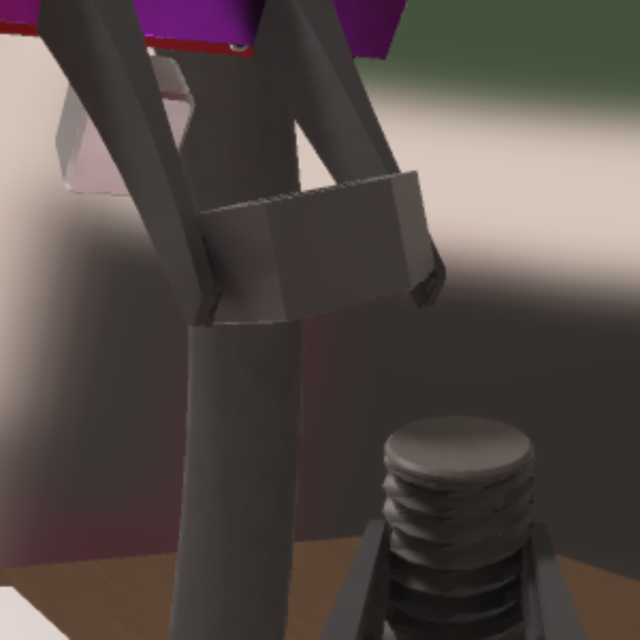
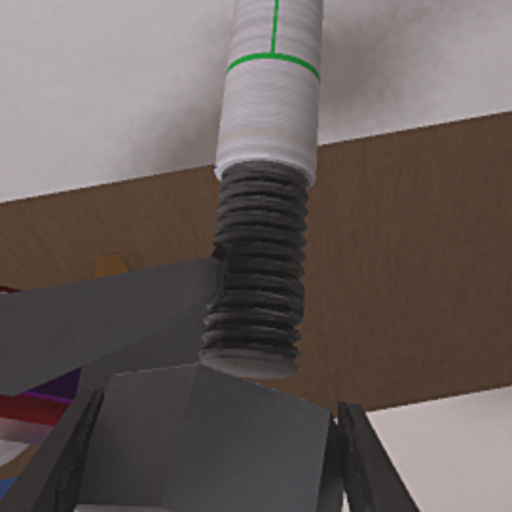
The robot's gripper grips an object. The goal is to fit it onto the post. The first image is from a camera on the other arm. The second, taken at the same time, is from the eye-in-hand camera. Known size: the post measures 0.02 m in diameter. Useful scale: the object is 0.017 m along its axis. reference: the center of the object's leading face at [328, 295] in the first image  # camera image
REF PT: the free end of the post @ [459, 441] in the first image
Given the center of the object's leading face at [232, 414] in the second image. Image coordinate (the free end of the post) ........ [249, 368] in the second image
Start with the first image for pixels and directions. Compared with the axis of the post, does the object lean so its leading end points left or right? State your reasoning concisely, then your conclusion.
Leading end at [328, 295]
10 mm back along its center line: [316, 234]
If it were straight, that would be at [329, 233]
The difference has a component of 12.8 px left
At about 6.32 px/mm, that's 12.8 / 6.32 = 2.0 mm
Its tail end leans asin(2.0 / 10) = 12° that way, so its leading end points right
Answer: right
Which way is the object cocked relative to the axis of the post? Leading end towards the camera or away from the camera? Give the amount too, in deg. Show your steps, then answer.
Leading end at [328, 295]
10 mm back along its center line: [316, 234]
If it were straight, that would be at [329, 233]
The difference has a component of 0.7 px away from the camera
At about 1.07 px/mm, that's 0.7 / 1.07 = 0.7 mm
Its tail end leans asin(0.7 / 10) = 4° that way, so its leading end points towards the camera
Answer: towards, 4°
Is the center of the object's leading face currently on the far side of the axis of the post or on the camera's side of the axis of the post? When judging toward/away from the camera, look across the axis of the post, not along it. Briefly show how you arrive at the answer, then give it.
The first image: leading end at [328, 295], post at [459, 441]
The second image: leading end at [232, 414], post at [249, 368]
Let g be the gap along the axis, d the offset away from the first image's camera, and s the offset to the right in the first image
s ≈ -19.0 mm
In the first image it looks 21.5 mm out along the axis: 0.93 g + 0.37 d + 0.03 s = 21.5
In the second image it looks 6.4 mm out along the axis: 0.98 g - 0.15 d + 0.09 s = 6.4
Solving: g = 12.6 mm, d = 28.1 mm
Answer: far side
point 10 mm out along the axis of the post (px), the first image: [460, 364]
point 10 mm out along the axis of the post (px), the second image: [244, 426]
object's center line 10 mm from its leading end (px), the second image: [215, 489]
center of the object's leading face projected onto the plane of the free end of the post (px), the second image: [240, 325]
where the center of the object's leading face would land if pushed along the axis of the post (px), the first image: [327, 374]
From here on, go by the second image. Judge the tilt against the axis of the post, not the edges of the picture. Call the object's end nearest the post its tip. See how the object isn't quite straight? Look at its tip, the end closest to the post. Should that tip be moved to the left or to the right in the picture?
Left
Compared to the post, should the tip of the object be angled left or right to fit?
Left.
